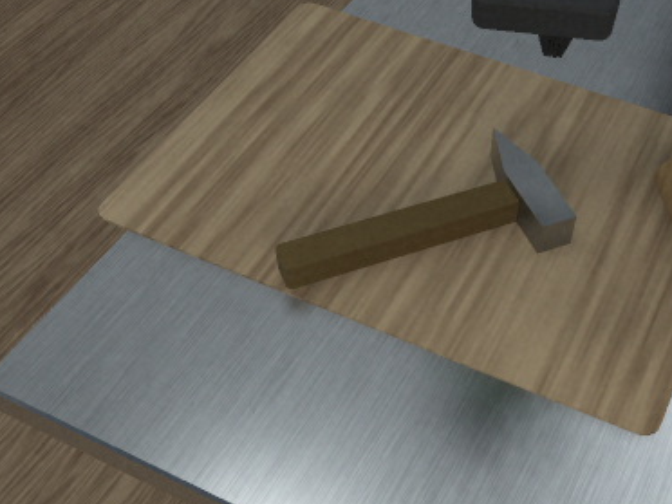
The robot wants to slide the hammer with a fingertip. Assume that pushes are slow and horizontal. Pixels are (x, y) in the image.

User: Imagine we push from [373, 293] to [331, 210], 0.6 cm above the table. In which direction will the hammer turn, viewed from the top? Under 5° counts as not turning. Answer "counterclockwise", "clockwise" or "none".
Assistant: clockwise
